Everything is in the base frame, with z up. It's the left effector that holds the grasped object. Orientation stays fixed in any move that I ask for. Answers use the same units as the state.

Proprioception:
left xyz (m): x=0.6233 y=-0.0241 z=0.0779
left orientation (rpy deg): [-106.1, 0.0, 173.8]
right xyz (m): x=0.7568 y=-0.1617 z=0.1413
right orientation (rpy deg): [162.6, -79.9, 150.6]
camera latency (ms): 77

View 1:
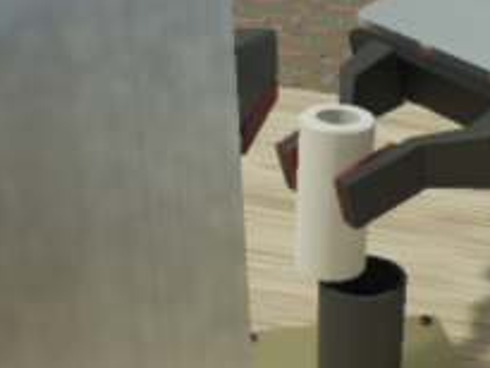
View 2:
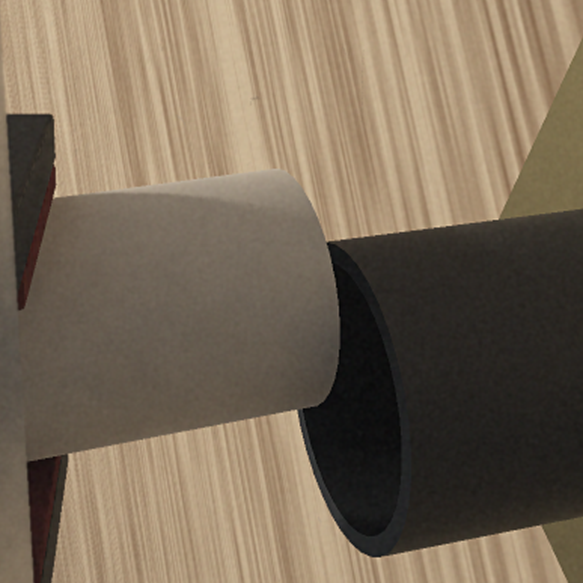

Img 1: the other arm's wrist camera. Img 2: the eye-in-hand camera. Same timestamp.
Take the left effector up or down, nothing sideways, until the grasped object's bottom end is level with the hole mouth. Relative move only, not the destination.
x=0.0000 y=0.0000 z=-0.0030
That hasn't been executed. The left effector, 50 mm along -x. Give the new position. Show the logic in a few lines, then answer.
Now at x=0.6233 y=-0.0241 z=0.0779
Move by x=-0.0500 y=0.0000 z=0.0000
x: 0.6233 - 0.0500 = 0.5733
y: -0.0241 + 0.0000 = -0.0241
z: 0.0779 + 0.0000 = 0.0779
Answer: x=0.5733 y=-0.0241 z=0.0779
